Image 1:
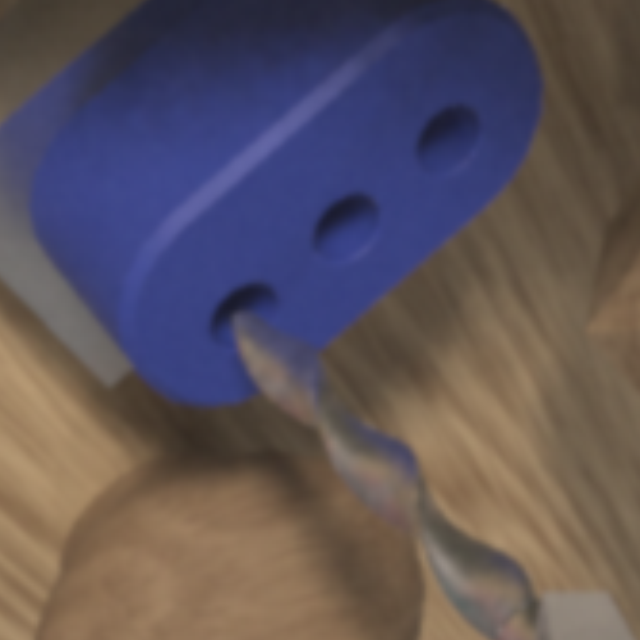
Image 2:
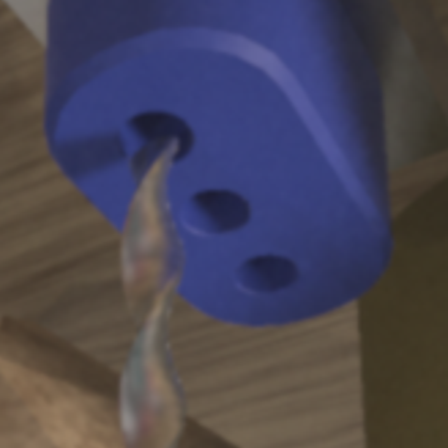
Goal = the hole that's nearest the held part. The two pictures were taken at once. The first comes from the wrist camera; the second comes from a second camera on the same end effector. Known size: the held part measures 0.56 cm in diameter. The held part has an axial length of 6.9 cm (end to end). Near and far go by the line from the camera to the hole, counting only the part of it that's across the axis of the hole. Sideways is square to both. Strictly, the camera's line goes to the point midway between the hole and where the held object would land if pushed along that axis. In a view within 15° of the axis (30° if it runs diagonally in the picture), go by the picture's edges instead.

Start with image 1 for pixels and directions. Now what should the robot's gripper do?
It's lined up and straight, so guide it straight in.
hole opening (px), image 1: [245, 317]
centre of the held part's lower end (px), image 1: [252, 329]
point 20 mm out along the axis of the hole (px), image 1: [371, 454]
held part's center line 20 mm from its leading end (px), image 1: [380, 468]
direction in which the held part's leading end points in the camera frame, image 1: [-0.48, -0.55, 0.69]
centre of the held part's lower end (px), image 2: [152, 153]
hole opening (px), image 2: [155, 140]
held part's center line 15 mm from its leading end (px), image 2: [152, 302]
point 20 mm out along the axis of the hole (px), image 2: [155, 340]
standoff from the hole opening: 1 mm
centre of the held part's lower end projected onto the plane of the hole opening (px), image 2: [152, 139]
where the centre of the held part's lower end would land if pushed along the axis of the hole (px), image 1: [244, 320]
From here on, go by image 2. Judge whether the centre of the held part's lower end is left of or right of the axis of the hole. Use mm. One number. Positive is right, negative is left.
0
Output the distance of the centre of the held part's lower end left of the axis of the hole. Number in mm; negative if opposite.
0
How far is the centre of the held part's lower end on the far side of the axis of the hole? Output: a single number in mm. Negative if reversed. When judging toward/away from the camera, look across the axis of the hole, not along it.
0
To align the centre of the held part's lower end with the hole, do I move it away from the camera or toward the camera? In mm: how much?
0 mm
